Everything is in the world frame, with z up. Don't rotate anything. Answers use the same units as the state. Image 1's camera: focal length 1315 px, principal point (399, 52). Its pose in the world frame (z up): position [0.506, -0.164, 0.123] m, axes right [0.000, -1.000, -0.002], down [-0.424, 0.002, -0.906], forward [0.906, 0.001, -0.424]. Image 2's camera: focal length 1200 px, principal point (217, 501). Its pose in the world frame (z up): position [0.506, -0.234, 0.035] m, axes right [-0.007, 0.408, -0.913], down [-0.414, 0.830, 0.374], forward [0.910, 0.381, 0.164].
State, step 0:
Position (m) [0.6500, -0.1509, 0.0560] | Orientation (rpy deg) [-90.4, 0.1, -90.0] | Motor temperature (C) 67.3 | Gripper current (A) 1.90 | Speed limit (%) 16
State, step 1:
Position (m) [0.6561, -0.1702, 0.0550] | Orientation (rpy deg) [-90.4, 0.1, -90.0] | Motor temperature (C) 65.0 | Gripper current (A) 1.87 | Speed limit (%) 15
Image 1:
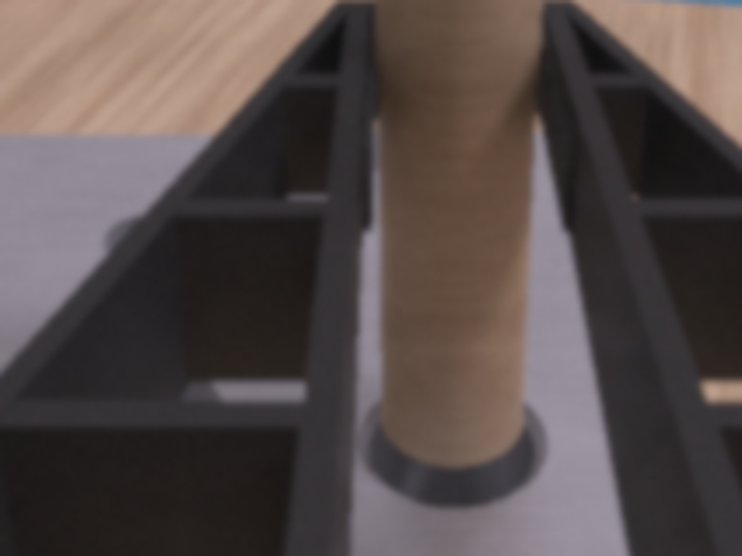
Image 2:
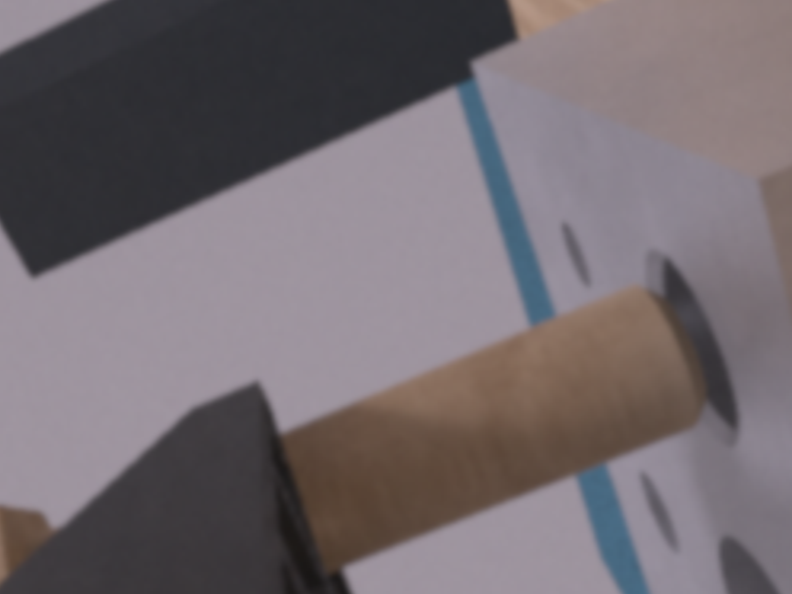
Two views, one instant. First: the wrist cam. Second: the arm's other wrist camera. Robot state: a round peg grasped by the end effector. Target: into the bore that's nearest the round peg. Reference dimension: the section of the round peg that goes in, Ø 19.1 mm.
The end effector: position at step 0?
[0.6500, -0.1509, 0.0560]

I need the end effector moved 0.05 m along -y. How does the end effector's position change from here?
[0.0000, -0.0500, 0.0000]
